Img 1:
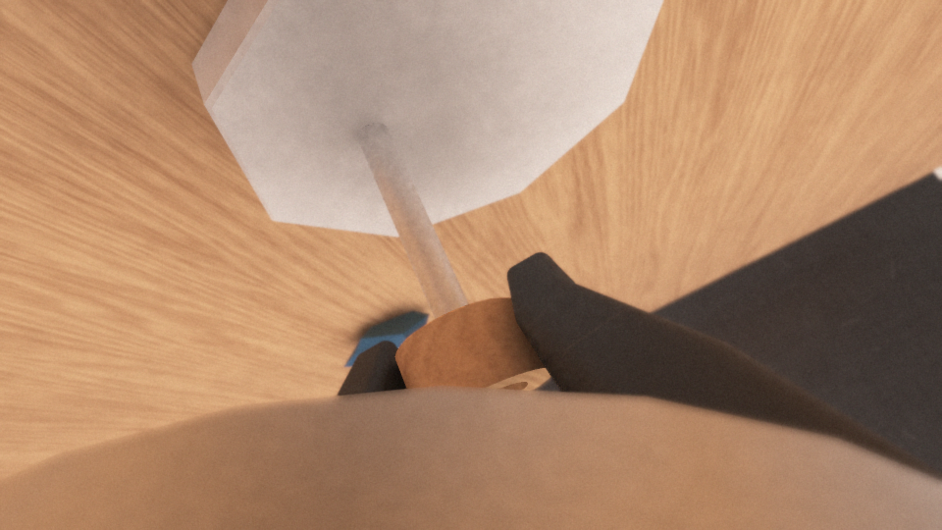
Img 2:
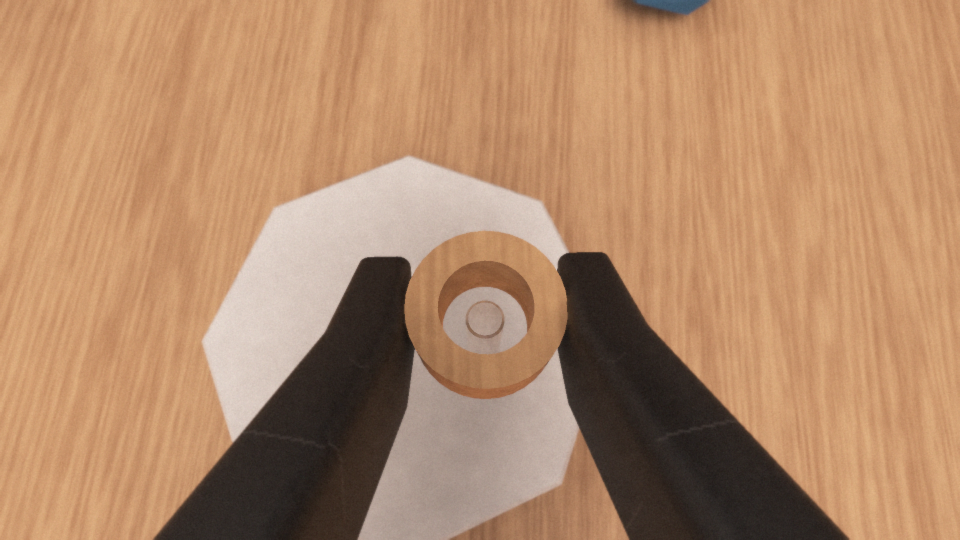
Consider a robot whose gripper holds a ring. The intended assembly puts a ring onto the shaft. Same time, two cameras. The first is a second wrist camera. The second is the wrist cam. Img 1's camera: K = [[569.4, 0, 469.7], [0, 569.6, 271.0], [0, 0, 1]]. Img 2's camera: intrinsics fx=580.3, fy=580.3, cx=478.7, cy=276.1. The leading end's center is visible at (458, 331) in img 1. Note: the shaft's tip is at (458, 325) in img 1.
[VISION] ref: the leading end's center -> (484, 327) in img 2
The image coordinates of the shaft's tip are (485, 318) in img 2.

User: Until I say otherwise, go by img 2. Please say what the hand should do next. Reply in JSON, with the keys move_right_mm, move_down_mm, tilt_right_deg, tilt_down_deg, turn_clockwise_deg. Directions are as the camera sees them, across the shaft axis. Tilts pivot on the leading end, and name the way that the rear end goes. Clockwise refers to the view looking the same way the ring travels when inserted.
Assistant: {"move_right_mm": 0.1, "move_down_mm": -1.8, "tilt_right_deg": 0, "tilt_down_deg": 0, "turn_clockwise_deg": 0}

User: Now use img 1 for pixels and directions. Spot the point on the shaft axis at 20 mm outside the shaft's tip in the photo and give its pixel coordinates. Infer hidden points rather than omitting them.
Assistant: (506, 433)

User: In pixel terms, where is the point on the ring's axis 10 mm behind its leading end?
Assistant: (482, 385)

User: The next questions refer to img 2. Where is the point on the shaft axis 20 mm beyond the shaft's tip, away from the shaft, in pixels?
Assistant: (487, 282)

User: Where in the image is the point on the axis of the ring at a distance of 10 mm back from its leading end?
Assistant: (485, 311)

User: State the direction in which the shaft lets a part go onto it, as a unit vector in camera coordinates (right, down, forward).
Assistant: [0.00, 0.31, 0.95]

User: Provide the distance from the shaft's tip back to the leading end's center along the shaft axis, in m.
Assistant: 0.002

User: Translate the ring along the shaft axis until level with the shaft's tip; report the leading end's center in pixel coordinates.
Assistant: (484, 329)

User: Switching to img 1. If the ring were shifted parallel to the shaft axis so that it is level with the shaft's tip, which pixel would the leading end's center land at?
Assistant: (455, 323)

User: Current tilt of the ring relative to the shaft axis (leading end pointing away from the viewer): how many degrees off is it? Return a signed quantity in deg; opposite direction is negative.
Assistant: 0
